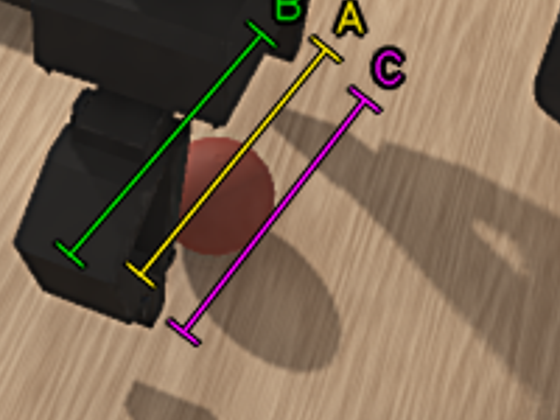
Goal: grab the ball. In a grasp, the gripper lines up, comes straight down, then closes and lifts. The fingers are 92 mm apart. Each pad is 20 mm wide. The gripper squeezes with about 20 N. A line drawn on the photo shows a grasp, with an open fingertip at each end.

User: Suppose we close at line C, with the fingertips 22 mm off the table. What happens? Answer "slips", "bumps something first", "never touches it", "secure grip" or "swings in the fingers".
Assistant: slips
